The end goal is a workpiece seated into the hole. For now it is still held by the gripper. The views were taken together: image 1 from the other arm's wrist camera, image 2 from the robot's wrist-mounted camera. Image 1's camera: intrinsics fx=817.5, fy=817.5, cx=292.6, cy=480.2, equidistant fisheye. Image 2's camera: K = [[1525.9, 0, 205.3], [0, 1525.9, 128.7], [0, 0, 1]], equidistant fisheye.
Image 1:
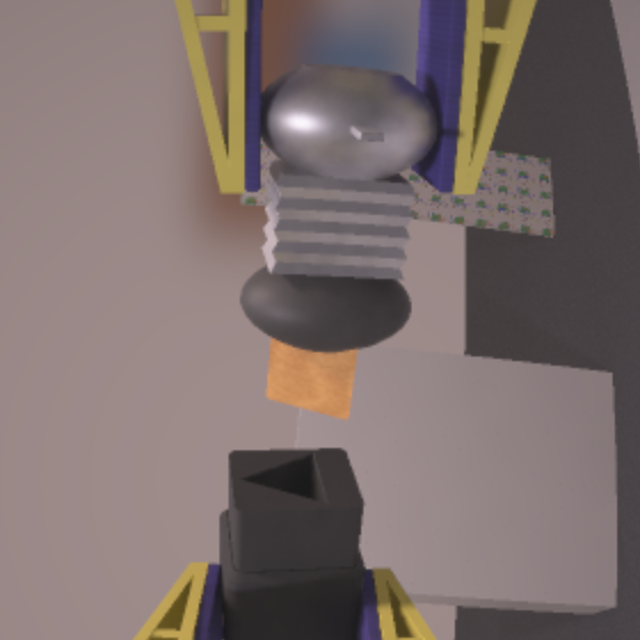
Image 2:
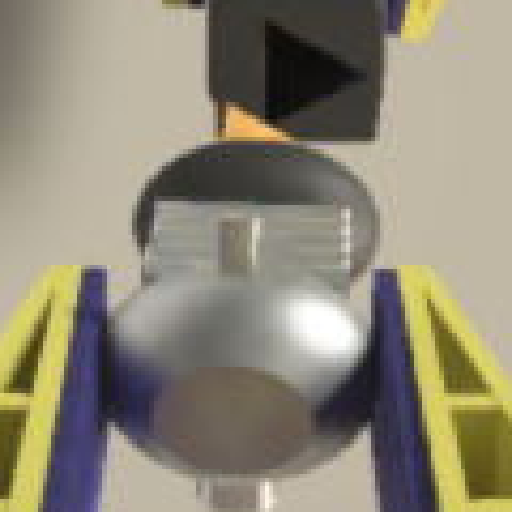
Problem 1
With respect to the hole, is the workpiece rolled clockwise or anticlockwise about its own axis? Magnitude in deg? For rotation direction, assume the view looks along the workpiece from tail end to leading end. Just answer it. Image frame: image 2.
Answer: 0 degrees

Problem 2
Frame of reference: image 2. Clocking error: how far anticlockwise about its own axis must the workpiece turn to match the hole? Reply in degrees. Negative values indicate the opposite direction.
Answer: 0

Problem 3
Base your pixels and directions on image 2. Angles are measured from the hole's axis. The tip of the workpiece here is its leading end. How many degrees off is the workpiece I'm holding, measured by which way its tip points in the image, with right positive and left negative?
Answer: 2°

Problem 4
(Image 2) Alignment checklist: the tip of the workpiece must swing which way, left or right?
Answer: left

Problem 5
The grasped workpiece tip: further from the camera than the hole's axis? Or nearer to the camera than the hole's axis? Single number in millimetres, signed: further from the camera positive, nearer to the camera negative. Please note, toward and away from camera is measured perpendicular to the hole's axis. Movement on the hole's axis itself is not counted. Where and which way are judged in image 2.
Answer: 6

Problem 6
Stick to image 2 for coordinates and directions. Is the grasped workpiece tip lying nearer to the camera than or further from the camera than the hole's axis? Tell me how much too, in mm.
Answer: further, 6 mm
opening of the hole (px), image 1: (293, 477)
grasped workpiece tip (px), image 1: (315, 399)
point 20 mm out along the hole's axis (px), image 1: (300, 364)
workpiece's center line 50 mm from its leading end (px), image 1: (350, 83)
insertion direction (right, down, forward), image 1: [-0.05, 0.84, 0.55]
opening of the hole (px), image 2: (297, 75)
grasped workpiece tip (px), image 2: (264, 159)
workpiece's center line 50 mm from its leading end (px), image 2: (234, 408)
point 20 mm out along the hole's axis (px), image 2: (298, 146)
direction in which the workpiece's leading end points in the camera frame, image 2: [0.09, -0.41, 0.91]
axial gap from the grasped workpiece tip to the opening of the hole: 11 mm
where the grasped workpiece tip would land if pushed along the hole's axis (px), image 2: (265, 120)
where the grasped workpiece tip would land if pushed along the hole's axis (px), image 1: (311, 457)

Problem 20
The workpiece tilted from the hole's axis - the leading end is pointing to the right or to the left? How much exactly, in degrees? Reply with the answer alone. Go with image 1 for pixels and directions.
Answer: left, 2 degrees

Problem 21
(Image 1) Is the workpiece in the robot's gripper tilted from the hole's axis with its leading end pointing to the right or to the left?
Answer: left
